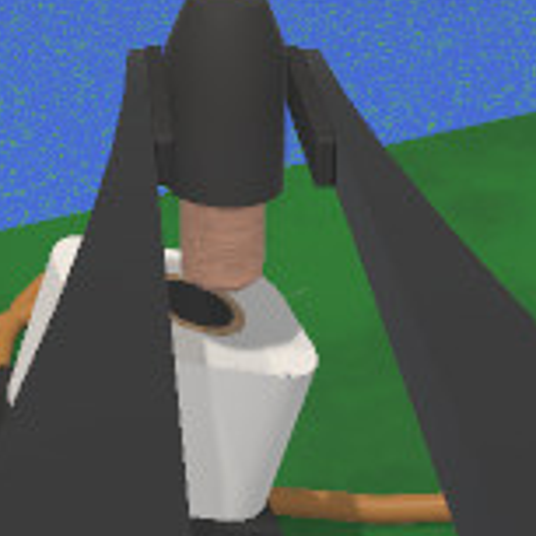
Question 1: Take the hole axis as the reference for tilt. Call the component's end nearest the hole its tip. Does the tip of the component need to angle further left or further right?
Further left
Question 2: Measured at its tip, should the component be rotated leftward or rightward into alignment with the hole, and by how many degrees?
Leftward, 16°
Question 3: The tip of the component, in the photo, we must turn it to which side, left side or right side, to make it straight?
left
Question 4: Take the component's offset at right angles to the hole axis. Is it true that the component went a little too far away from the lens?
No
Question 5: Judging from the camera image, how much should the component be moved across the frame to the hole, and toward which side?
2.3 mm toward the left
